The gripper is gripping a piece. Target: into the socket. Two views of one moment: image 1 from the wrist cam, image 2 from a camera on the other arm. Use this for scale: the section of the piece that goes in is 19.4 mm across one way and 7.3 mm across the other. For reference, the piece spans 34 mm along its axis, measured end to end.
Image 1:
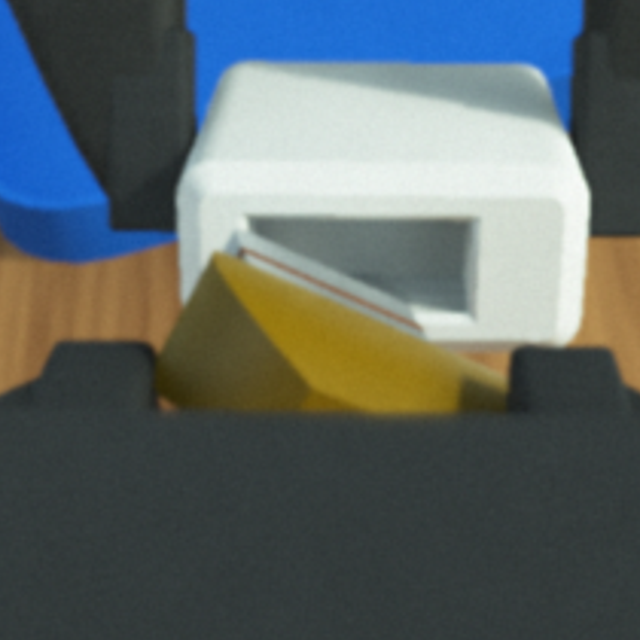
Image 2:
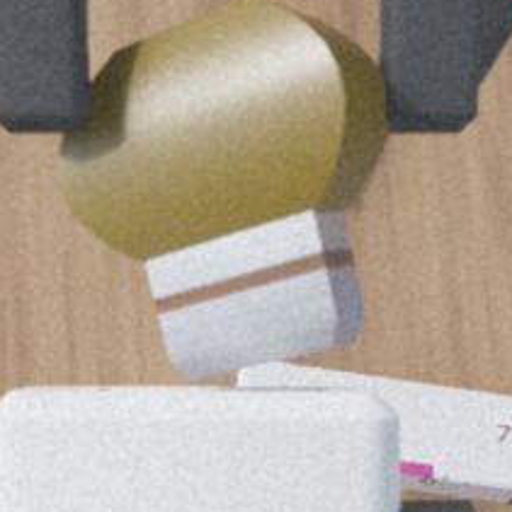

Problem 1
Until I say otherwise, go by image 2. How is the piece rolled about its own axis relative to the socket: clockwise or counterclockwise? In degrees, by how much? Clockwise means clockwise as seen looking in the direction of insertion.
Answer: Clockwise, 29.0 degrees

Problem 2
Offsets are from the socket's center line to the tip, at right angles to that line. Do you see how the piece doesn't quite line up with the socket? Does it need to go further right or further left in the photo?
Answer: It needs to go further left.

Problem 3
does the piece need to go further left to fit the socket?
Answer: yes

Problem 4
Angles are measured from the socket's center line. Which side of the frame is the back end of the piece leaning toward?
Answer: Left

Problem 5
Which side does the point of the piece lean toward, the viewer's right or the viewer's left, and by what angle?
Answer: The viewer's right, 13.6°

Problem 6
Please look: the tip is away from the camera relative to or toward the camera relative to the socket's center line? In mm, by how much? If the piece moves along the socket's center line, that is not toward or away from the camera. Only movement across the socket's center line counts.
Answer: Away, 1 mm

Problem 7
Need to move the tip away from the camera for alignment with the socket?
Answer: No

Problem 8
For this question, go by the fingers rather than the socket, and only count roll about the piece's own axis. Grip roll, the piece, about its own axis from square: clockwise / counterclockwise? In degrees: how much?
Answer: Clockwise, 29.1 degrees

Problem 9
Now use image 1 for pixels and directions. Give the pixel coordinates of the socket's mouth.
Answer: (359, 269)

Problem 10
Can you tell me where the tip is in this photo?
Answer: (300, 289)

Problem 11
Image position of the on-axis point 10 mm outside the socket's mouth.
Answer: (358, 308)

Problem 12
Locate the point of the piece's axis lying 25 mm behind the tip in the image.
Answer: (356, 403)

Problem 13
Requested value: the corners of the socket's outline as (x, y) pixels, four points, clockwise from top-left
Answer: (246, 220), (473, 222), (469, 317), (249, 314)

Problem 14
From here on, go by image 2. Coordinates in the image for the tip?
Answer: (271, 361)

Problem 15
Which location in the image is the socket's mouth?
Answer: (216, 389)

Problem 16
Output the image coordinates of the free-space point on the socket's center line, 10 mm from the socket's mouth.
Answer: (215, 289)

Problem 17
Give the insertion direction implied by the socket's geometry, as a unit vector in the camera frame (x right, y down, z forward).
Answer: [0.00, 0.98, 0.18]

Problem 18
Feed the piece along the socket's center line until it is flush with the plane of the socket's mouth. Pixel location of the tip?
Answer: (271, 388)

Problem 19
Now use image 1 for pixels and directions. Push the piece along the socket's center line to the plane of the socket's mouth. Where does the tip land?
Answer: (301, 279)
